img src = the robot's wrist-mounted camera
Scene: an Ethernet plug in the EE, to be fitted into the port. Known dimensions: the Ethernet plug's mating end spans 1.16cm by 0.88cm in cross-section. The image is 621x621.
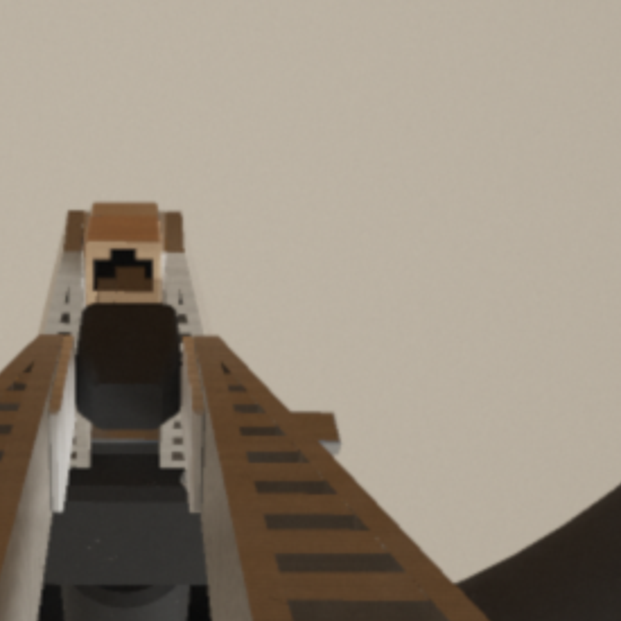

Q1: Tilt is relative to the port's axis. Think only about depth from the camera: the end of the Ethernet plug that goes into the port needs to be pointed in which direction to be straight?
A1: Away from the camera
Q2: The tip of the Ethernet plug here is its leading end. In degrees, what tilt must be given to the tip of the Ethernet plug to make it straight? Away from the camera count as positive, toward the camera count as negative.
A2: +3°
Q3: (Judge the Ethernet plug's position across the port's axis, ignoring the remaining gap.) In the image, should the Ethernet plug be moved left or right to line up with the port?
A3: Left
